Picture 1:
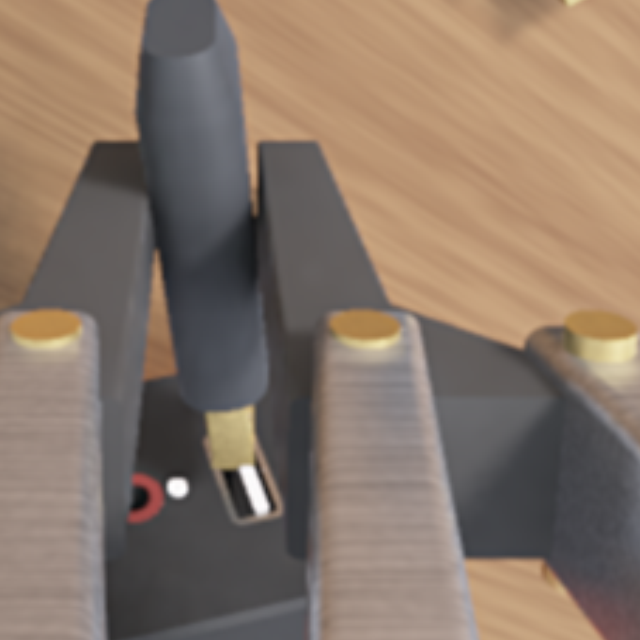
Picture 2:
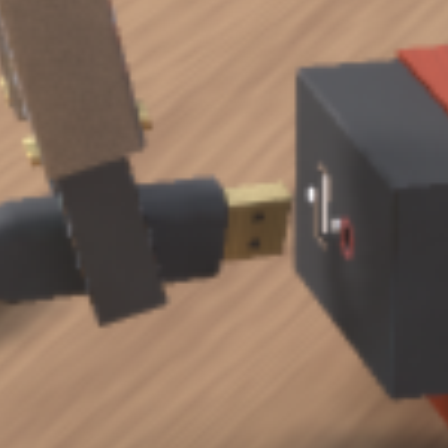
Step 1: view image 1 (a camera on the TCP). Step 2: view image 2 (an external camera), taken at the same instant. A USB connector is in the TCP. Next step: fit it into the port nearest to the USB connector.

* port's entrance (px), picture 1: (242, 474)
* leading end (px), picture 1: (232, 427)
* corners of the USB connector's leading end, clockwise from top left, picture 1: (212, 388), (251, 385), (254, 468), (213, 471)
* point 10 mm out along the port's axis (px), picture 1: (243, 413)
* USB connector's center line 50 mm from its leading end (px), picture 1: (184, 55)
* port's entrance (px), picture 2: (322, 206)
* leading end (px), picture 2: (283, 218)
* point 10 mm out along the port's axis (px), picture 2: (264, 212)
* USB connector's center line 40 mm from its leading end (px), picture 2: (53, 247)
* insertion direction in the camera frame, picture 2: [0.93, -0.14, 0.34]
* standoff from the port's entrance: 7 mm
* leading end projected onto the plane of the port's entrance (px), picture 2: (324, 214)
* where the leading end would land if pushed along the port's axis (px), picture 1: (232, 469)
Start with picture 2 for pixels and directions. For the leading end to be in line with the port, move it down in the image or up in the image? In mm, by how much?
up, 1 mm
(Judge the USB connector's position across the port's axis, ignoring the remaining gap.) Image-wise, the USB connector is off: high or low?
Low
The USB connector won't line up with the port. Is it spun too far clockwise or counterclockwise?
It's spun 15° too far clockwise.
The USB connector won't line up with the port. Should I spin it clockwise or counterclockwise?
Spin it 15° counterclockwise.
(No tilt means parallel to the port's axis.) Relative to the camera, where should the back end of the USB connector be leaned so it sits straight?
Away from the camera
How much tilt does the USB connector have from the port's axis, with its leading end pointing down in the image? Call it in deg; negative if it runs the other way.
-1
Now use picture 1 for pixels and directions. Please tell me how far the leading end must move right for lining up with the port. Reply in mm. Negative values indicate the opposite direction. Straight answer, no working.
+1
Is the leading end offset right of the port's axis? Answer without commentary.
no
